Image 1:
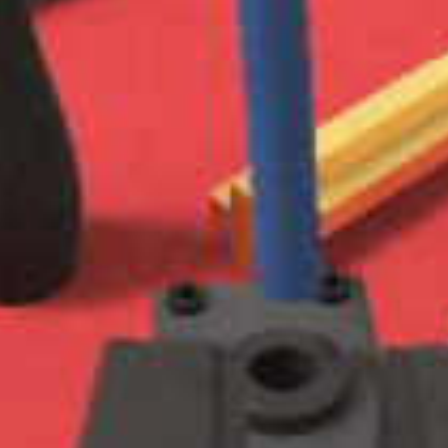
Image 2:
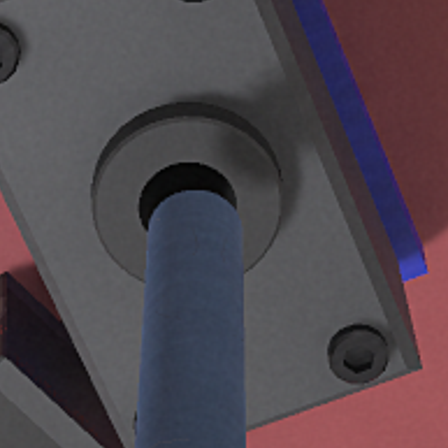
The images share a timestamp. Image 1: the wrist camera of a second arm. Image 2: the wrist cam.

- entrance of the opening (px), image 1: (282, 368)
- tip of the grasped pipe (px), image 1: (290, 283)
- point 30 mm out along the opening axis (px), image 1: (278, 196)
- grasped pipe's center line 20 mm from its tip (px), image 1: (282, 165)
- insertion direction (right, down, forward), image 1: [0.05, 0.82, 0.58]
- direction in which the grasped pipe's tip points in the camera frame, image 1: [0.09, 0.82, 0.57]
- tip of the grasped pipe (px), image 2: (195, 232)
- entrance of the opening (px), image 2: (187, 207)
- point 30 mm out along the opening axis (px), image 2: (195, 344)
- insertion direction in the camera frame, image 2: [0.05, -0.48, 0.88]
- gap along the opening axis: 0.0130 m
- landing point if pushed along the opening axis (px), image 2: (191, 178)
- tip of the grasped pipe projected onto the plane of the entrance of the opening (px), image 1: (291, 355)
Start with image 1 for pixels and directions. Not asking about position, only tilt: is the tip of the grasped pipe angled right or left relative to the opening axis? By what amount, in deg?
right, 2°
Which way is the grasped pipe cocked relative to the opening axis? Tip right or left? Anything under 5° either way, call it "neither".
neither
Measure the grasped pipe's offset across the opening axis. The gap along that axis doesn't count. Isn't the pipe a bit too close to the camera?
No
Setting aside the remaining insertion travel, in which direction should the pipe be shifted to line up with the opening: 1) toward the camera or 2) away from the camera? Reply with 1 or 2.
1
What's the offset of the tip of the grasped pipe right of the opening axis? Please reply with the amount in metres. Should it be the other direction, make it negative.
0.0013
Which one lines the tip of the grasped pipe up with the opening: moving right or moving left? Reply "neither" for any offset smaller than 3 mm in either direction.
neither
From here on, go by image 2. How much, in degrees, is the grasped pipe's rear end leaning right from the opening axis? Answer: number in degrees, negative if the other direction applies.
-2
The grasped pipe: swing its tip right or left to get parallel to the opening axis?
left
